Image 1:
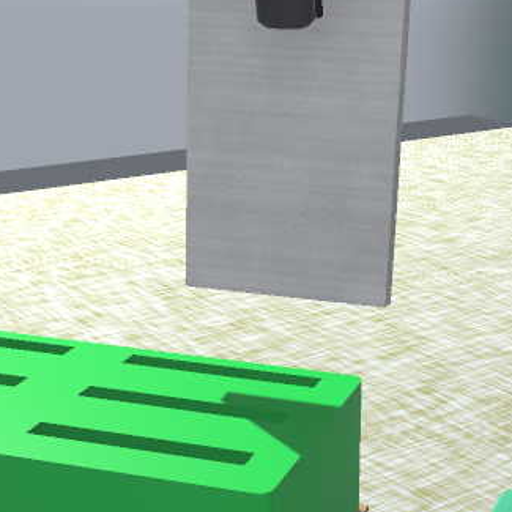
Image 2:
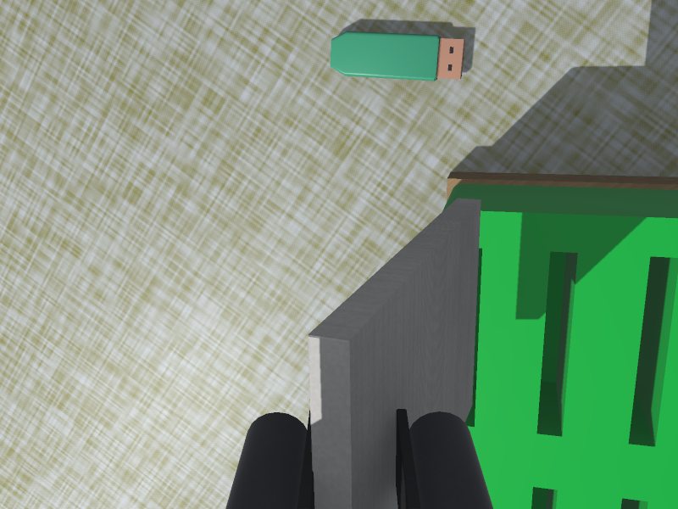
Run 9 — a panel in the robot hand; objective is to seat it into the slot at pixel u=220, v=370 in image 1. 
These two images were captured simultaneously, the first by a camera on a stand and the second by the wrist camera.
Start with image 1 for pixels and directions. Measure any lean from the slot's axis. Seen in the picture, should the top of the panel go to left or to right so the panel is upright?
left
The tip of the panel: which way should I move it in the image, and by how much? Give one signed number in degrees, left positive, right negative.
-3°
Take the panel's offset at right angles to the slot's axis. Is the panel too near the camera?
Yes
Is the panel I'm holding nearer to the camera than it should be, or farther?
It's nearer than it should be.
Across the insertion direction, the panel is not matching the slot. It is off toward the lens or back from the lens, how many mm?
Toward the lens, 8.7 mm.
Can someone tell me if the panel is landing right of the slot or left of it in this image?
It's landing right of it.
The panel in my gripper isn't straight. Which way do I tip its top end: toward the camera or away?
Toward the camera.
